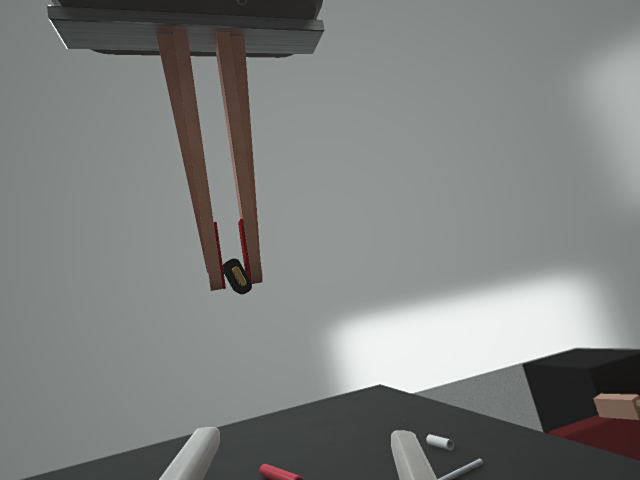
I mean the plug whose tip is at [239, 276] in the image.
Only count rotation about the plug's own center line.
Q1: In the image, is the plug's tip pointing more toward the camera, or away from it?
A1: toward

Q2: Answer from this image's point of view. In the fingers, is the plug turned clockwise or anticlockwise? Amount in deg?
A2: 20° anticlockwise

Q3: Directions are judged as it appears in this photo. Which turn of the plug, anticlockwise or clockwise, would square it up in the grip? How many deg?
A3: 20° clockwise

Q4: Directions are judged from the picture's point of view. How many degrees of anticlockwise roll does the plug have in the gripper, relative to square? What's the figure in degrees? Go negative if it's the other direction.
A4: 20
